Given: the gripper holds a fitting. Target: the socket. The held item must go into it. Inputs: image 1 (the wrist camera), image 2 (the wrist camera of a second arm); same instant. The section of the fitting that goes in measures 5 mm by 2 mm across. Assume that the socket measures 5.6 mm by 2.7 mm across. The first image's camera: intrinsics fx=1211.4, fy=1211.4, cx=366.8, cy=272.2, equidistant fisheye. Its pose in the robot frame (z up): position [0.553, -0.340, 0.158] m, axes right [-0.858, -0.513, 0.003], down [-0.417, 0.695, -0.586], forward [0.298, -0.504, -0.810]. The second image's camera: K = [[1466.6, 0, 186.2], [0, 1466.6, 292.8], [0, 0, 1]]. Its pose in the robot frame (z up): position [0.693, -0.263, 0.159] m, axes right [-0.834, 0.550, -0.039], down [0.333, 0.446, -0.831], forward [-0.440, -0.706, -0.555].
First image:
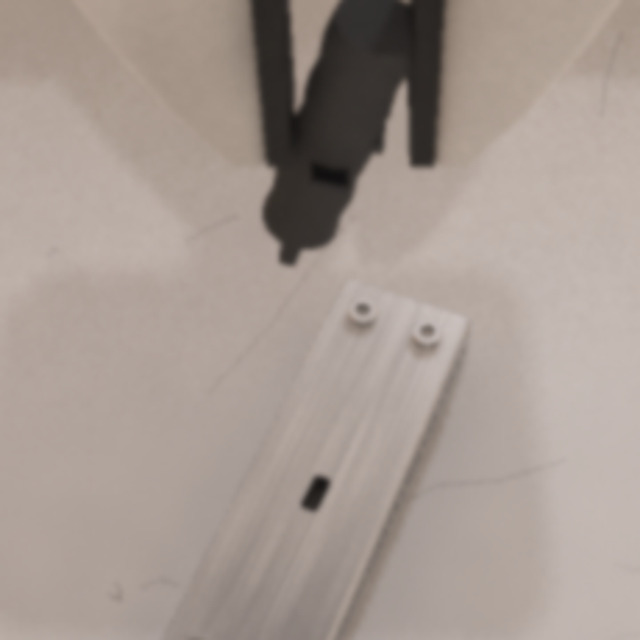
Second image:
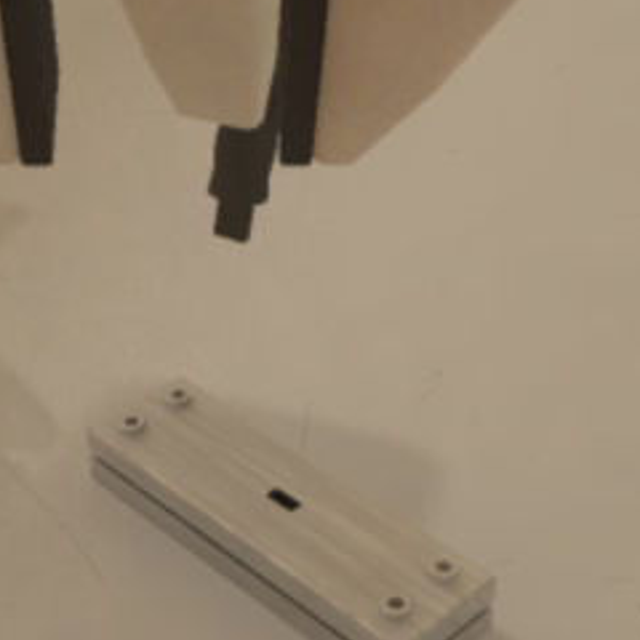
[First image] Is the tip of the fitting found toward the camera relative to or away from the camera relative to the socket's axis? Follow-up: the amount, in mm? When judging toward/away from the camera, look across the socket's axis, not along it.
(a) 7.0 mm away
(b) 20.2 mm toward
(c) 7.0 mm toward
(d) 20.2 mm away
a
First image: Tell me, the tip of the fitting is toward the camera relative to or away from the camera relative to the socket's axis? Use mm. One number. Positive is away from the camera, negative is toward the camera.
7.0
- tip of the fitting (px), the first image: (288,247)
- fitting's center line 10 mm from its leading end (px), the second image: (242,166)
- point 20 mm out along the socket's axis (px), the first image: (310,421)
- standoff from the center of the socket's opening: 45.4 mm
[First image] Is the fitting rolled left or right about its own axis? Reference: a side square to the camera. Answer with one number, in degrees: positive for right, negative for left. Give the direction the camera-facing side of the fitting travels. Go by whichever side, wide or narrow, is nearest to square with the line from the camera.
13
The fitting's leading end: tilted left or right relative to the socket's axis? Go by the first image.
left
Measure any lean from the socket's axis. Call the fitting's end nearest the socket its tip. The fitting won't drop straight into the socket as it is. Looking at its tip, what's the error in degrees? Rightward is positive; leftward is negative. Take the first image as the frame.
-14°
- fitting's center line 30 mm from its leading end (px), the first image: (361,63)
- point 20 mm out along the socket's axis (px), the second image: (283,393)
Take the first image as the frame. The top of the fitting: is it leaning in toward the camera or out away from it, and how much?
In toward the camera, 6 degrees
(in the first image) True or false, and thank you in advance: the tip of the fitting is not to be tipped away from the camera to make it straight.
True
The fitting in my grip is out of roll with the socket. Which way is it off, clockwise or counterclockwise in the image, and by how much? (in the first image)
Counterclockwise, by 19°.
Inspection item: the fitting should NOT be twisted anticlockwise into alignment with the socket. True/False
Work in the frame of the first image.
True
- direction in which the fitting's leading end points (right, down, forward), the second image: [-0.14, 0.92, 0.37]
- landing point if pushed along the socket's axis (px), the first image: (305,448)
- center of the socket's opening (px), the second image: (283,499)
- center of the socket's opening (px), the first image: (316,493)
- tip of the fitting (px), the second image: (230,237)
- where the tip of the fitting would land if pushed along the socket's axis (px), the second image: (237,494)
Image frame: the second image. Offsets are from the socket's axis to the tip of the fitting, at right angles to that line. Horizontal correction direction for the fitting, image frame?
right
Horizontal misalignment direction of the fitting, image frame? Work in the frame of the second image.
left
